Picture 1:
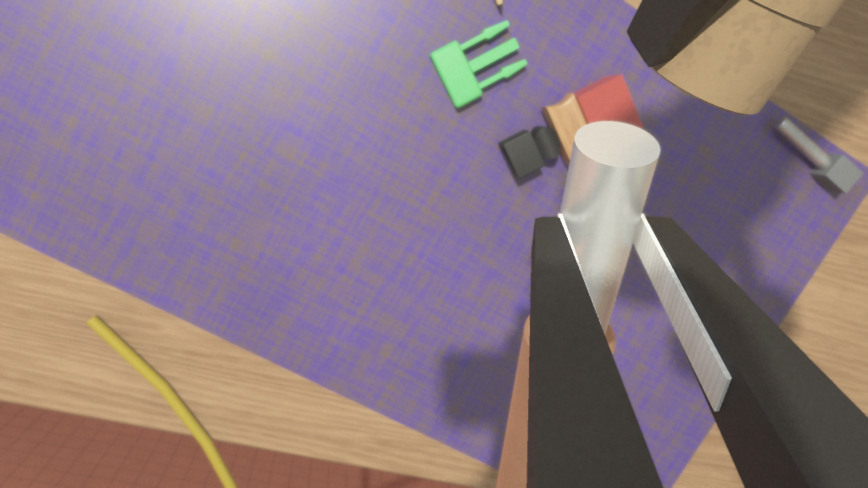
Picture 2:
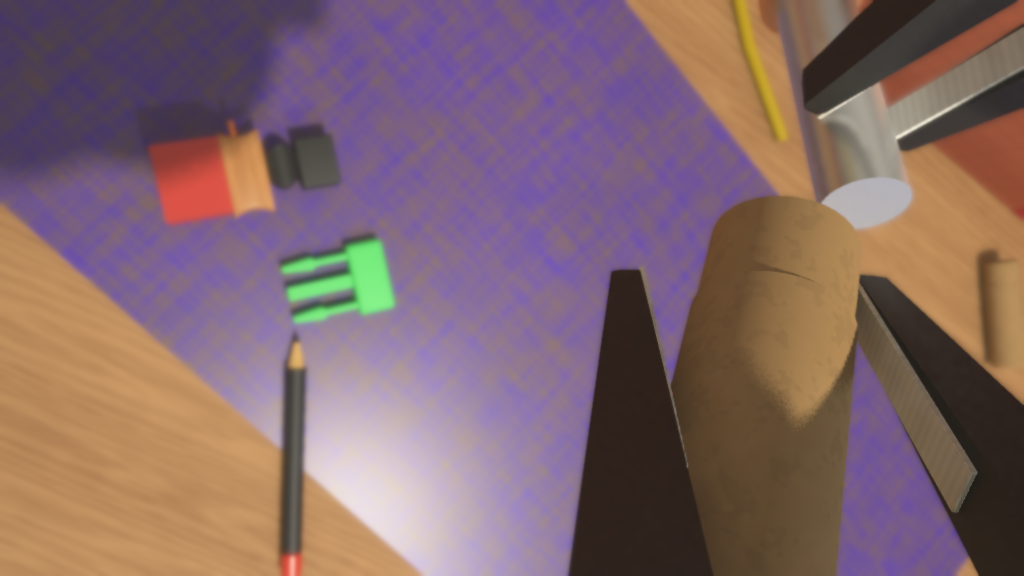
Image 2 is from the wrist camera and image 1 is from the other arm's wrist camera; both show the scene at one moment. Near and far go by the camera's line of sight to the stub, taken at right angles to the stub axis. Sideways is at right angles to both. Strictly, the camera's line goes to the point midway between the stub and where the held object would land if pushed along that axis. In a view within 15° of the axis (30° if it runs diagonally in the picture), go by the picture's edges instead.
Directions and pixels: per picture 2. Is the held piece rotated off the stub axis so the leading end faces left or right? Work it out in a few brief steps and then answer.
Leading end at [783, 246]
30 mm back along its center line: [747, 455]
If it were straight, that would be at [827, 481]
The difference has a component of 67.3 px left
At about 9.9 px/mm, that's 67.3 / 9.9 = 6.8 mm
Its back end leans asin(6.8 / 30) = 13° that way, so its leading end points right
Final answer: right

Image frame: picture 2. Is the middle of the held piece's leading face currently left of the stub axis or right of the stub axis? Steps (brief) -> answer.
Leading end at [783, 246], stub at [864, 204]
Gap along the axis ≈ 7.1 mm
Pushed straight on, it lands at [775, 200]
Its miss has a component of 86.2 px left
Scale that way ≈ 8.25 px/mm
Offset = 86.2 / 8.25 = 10.4 mm
Final answer: left

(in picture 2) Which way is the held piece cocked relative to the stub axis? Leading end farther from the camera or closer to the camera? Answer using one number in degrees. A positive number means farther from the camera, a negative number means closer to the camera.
14

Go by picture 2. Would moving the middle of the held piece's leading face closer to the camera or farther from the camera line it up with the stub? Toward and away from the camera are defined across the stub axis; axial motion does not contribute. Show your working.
Picture 2: leading end at [783, 246], stub at [864, 204]
Picture 1: leading end at [697, 78], stub at [617, 143]
Let g be the gap along the axis, d the offset away from picture 2's camera, and s the offset to the right in picture 2
s ≈ -10.4 mm
In picture 2 it looks 2.6 mm out along the axis: 0.84 g + 0.55 d + 0.03 s = 2.6
In picture 1 it looks 8.3 mm across the axis (right is positive): -0.96 d - 0.28 s = 8.3
Solving: g = 7.1 mm, d = -5.6 mm
Final answer: farther
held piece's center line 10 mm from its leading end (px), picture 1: [743, 9]
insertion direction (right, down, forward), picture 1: [-0.03, 0.75, 0.66]
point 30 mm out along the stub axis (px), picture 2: [919, 422]
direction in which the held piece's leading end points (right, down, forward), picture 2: [0.32, -0.76, 0.57]
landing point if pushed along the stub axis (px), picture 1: [683, 124]

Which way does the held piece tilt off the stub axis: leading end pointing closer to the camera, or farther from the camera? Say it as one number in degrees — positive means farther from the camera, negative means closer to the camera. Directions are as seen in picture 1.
-10

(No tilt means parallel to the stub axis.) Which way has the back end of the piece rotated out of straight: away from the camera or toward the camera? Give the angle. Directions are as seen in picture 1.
Away from the camera, 10°
